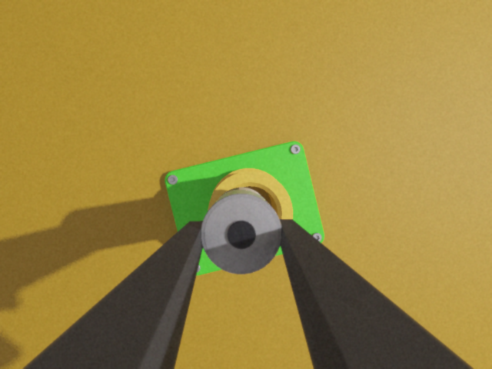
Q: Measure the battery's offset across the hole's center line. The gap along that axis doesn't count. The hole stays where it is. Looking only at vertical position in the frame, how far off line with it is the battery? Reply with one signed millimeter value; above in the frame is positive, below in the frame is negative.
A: +1 mm
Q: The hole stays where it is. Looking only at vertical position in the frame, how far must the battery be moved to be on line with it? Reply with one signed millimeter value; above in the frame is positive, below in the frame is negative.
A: -1 mm
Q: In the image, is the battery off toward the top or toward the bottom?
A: Top
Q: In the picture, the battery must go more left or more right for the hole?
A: More right
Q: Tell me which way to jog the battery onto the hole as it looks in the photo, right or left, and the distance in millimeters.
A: Right, 5 millimeters
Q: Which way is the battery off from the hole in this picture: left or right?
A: left
